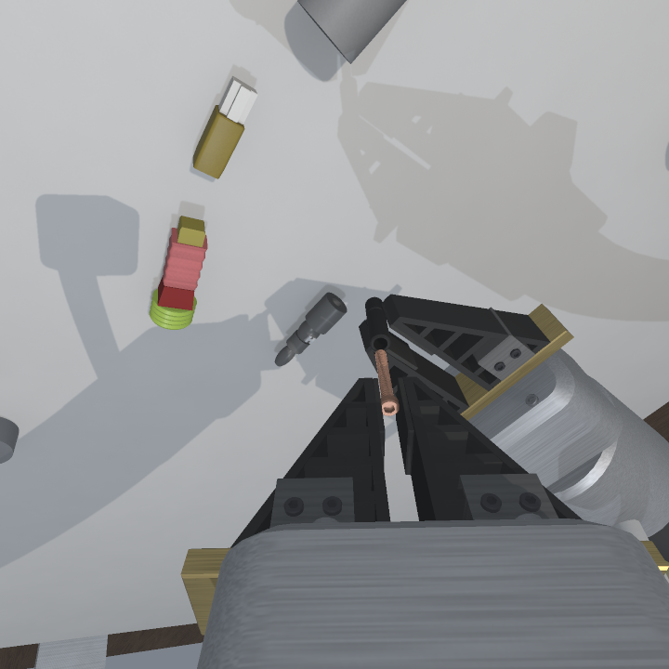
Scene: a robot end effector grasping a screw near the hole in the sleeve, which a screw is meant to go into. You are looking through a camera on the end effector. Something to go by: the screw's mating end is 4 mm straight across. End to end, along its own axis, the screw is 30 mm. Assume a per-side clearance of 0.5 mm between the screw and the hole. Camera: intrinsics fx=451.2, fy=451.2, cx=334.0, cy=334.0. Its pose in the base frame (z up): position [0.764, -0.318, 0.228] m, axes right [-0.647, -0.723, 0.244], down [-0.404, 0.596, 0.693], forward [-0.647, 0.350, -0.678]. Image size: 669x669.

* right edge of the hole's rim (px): x=387, y=342
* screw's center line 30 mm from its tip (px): x=389, y=408

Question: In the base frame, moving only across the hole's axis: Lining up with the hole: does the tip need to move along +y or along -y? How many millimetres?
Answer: -y, 2.6 mm
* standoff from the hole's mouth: 0.1 mm
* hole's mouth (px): x=380, y=343

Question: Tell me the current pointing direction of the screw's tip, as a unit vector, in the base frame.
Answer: [-0.36, 0.00, -0.93]
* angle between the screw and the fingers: 0 degrees
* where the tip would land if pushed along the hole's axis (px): x=380, y=353
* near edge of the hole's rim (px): x=379, y=337

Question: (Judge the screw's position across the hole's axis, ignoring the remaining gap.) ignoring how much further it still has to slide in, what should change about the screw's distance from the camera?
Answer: make it closer
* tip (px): x=380, y=353

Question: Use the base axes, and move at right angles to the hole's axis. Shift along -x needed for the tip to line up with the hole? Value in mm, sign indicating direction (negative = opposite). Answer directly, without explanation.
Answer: -2.9
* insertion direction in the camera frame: [0.00, -0.50, 0.86]
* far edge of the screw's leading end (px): x=381, y=358
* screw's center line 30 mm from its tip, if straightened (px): x=389, y=408

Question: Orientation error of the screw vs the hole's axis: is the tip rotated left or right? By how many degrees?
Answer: 0 degrees

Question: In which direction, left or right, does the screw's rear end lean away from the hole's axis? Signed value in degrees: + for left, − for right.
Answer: 0

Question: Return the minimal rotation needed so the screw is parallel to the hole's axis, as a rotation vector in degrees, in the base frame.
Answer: [0, 0, 0]
